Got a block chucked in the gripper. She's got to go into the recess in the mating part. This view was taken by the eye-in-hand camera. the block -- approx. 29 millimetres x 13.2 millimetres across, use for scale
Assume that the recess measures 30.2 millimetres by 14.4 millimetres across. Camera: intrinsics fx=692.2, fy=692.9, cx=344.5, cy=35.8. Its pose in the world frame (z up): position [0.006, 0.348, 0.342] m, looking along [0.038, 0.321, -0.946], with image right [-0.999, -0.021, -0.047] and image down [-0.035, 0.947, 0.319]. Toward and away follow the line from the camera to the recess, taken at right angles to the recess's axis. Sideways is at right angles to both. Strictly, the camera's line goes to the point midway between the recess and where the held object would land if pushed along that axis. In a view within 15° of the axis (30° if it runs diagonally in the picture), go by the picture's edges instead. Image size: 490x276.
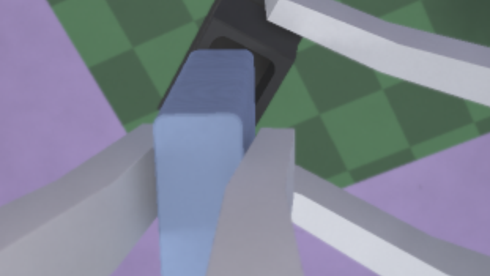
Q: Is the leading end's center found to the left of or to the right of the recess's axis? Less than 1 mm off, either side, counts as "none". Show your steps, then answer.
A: Leading end at (223, 116), recess at (216, 106)
Gap along the axis ≈ 2.7 mm
Pushed straight in, it lands at (225, 110)
Its miss has a component of 10.3 px right
Scale that way ≈ 4.76 px/mm
Offset = 10.3 / 4.76 = 2.2 mm
So: Right
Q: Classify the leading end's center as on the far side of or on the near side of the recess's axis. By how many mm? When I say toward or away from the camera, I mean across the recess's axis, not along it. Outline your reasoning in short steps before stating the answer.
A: Leading end at (223, 116), recess at (216, 106)
Gap along the axis ≈ 2.7 mm
Pushed straight in, it lands at (225, 110)
Its miss has a component of 1.5 px to the far side
Scale that way ≈ 4.23 px/mm
Offset = 1.5 / 4.23 = 0.4 mm
So: 0.4 mm to the far side
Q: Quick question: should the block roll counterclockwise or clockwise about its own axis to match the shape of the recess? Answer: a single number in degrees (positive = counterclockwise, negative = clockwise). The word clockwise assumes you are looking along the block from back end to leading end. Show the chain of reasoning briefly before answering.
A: Across its leading end, its midline runs from (191, 117) to (255, 116)
Matched to the recess, that would run from (194, 102) to (251, 130)
So it's rolled about 29° counterclockwise
So: -29
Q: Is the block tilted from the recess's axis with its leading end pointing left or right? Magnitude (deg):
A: 2° left
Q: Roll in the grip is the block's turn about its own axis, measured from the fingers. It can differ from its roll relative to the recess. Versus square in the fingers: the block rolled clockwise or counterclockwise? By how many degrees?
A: 1° counterclockwise
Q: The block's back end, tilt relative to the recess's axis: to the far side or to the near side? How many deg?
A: 8° to the near side
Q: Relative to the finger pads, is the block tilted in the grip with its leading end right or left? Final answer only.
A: Left
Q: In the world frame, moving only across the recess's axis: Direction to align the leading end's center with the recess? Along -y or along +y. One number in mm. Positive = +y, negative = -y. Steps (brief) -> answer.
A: Move right ≈ -2.2 mm, along [-0.93, 0.36, -0.05]
Move to the far side ≈ -0.3 mm, along [0.36, 0.93, -0.01]
y: -2.2 × 0.36 + -0.3 × 0.93 = -1.1 mm
So: -1.1
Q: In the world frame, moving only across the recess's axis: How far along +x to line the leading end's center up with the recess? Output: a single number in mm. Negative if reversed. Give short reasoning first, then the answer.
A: Move right ≈ -2.2 mm, along [-0.93, 0.36, -0.05]
Move to the far side ≈ -0.3 mm, along [0.36, 0.93, -0.01]
x: -2.2 × -0.93 + -0.3 × 0.36 = 1.9 mm
So: 1.9
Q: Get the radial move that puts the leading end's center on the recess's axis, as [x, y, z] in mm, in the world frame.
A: [1.9, -1.1, 0.1]
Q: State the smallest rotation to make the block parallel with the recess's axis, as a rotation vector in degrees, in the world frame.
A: [-7, 5, 0]
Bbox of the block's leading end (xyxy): [188, 48, 256, 182]
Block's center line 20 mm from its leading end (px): (213, 154)
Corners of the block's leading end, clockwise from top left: (188, 49), (253, 48), (256, 180), (193, 182)
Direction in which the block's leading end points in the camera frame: [-0.08, -0.22, 0.97]
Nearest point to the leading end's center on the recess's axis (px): (214, 111)
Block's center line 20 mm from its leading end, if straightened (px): (204, 166)
